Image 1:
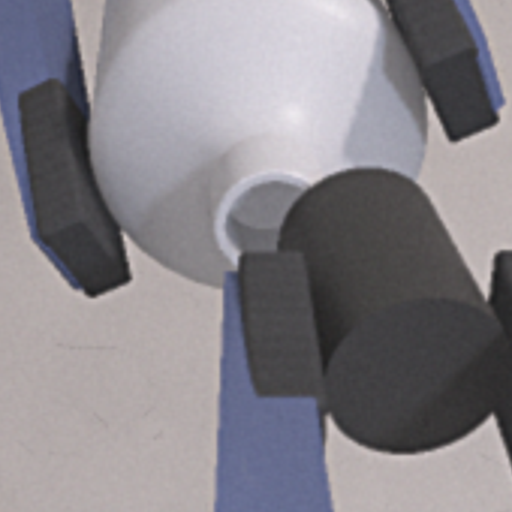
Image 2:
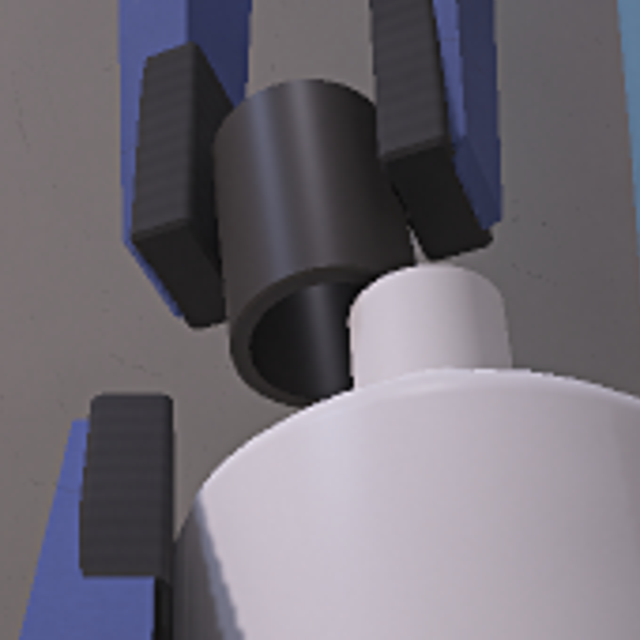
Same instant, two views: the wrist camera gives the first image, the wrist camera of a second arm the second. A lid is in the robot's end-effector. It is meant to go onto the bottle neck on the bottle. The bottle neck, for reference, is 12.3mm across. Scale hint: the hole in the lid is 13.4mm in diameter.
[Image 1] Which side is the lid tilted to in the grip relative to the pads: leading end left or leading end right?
Left
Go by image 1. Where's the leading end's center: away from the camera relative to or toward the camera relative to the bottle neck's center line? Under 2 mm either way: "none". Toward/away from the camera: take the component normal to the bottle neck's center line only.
Away
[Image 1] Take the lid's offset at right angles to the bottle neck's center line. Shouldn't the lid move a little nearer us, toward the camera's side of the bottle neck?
Yes
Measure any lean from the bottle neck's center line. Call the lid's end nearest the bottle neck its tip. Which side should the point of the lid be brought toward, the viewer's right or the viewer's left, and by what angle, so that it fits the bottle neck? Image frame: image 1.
The viewer's right, 4°
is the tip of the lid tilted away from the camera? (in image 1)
no
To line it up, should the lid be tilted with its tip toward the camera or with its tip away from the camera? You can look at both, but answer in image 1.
Tilt it 5° with its tip away from the camera.
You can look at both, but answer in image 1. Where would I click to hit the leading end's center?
(357, 238)
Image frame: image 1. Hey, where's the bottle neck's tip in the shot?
(273, 226)
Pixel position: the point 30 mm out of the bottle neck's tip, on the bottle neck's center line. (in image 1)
(301, 381)
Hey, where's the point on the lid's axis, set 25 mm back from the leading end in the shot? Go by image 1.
(418, 379)
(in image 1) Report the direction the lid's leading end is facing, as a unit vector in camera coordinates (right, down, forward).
[-0.08, -0.54, 0.84]
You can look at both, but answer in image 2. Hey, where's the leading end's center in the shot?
(330, 343)
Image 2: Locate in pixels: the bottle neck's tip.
(425, 315)
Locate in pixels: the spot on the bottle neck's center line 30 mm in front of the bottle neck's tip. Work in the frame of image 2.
(397, 65)
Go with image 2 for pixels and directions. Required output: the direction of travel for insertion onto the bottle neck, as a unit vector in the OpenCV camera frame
[-0.01, 0.81, -0.58]
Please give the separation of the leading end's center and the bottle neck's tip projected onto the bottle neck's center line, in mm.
1 mm
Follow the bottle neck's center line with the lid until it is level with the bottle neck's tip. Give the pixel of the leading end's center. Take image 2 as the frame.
(330, 352)
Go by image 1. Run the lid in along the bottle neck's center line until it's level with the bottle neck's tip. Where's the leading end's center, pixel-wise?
(355, 234)
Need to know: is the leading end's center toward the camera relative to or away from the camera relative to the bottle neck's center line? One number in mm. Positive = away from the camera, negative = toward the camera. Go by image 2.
3
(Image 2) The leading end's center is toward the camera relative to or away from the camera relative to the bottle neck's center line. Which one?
Away
